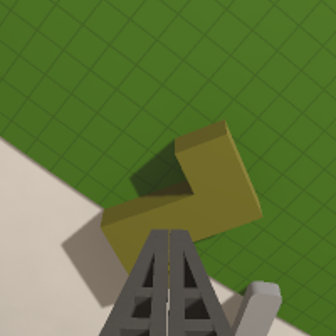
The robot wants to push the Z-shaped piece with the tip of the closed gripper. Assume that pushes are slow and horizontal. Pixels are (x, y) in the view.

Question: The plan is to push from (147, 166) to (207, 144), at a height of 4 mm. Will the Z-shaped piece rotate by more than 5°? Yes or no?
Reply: Yes
